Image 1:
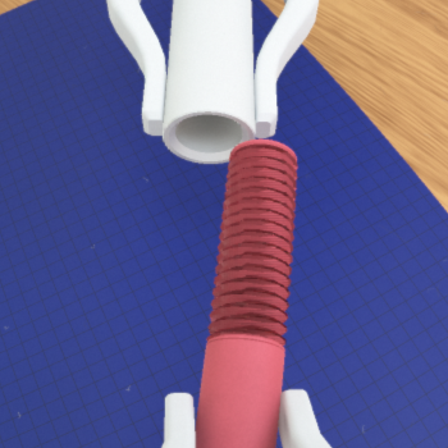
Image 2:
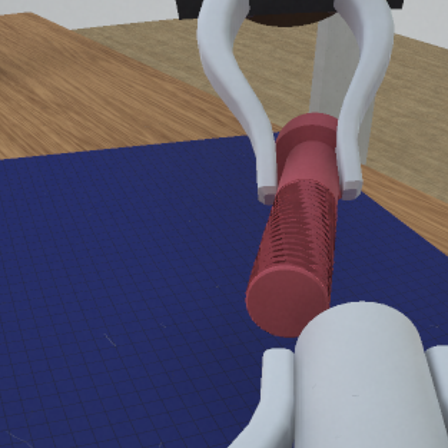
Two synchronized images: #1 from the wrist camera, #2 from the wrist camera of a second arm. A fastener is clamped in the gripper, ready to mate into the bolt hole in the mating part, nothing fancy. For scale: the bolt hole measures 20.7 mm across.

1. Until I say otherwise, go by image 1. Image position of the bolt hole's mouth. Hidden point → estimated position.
(208,139)

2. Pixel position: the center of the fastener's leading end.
(263,157)

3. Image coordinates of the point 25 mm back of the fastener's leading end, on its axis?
(256,235)

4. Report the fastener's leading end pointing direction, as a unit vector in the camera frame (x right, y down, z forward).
[0.14, -0.86, 0.49]

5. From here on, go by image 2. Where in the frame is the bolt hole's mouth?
(358,354)

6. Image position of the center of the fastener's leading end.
(286,304)

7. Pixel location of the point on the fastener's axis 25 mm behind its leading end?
(296,255)

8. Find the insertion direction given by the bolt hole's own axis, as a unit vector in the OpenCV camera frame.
[0.00, 0.30, -0.95]

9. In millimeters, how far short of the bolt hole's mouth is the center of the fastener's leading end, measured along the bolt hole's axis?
10.7 mm

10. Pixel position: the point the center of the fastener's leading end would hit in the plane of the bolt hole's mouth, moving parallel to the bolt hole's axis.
(286,329)

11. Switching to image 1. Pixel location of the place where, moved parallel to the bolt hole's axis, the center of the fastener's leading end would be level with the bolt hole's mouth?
(262,127)

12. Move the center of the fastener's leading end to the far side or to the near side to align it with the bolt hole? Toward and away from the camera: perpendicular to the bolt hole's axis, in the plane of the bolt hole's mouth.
Far side

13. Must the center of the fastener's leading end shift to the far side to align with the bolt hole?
Yes

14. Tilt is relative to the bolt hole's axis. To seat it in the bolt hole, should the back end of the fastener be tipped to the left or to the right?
right

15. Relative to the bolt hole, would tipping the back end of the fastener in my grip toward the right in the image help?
Yes

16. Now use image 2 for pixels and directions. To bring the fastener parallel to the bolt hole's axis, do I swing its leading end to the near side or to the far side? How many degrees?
1 degree to the far side
